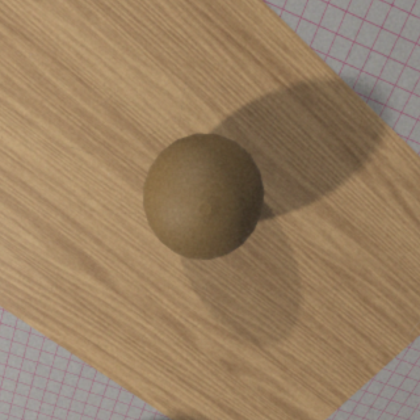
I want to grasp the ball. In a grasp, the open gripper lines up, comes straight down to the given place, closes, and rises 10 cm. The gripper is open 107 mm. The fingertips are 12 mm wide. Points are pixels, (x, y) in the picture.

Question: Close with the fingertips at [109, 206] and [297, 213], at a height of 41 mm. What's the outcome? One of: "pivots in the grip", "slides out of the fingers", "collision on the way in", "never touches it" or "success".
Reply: success
